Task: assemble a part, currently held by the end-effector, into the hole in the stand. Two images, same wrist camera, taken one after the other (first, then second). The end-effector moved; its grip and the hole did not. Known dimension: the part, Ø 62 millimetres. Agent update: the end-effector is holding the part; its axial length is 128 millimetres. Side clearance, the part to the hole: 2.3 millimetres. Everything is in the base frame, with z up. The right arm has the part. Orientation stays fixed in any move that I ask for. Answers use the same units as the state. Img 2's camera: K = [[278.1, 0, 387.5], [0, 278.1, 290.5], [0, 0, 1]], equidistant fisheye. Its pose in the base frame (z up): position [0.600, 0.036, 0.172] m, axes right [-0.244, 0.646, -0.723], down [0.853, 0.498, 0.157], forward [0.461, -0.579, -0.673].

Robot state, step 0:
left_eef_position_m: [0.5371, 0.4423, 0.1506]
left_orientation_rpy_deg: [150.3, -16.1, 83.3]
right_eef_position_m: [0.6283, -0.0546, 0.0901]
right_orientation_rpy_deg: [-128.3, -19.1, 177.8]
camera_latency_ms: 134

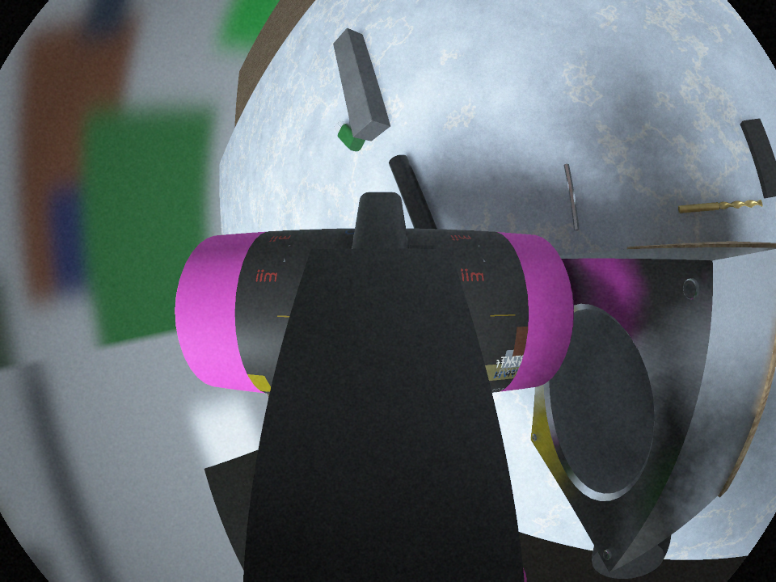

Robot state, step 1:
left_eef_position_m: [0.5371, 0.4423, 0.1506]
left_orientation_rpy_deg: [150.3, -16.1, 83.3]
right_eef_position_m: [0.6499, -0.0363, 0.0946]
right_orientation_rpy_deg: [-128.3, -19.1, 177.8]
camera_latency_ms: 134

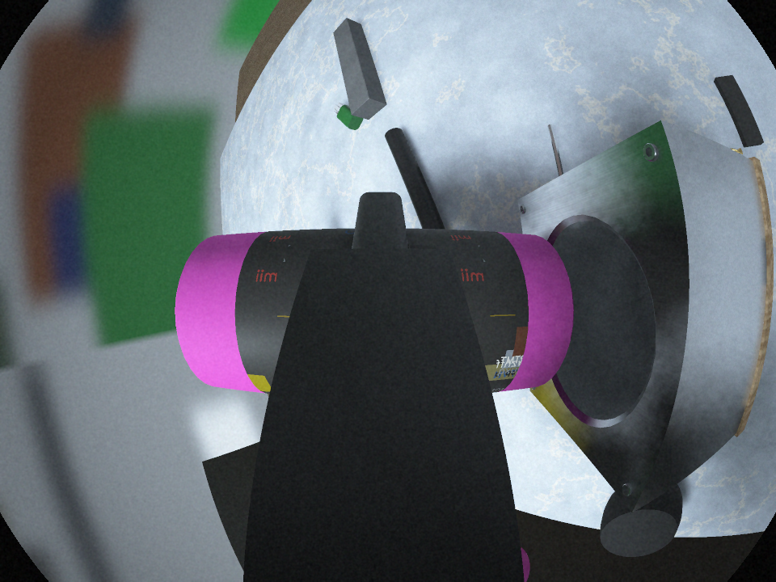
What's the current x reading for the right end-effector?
0.6499 m
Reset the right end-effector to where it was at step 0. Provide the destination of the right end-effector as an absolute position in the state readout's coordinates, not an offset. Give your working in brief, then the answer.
Now at [0.6499, -0.0363, 0.0946]
Move by [-0.0216, -0.0183, -0.0045]
x: 0.6499 - 0.0216 = 0.6283
y: -0.0363 - 0.0183 = -0.0546
z: 0.0946 - 0.0045 = 0.0901
So: [0.6283, -0.0546, 0.0901]
